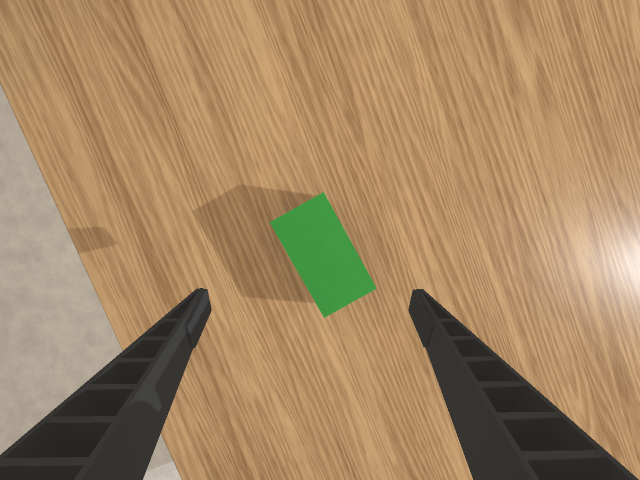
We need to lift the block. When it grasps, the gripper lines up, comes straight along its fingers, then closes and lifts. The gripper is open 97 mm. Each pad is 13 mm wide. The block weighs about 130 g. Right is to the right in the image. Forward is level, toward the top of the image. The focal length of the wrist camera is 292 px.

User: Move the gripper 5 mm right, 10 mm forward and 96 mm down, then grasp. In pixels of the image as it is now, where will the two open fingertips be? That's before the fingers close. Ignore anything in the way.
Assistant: (257, 255) and (377, 256)

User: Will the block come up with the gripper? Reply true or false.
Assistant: true
